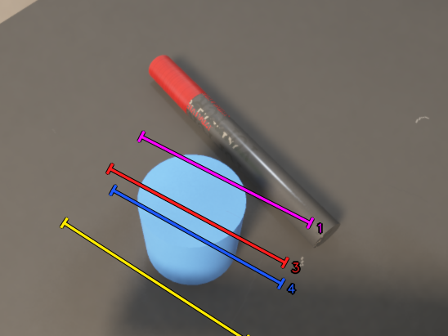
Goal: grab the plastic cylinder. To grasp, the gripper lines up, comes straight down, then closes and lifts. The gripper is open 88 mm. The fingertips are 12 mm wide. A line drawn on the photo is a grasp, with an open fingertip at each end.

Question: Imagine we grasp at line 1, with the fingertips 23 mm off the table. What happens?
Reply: A finger catches its edge, and pushes it aside.
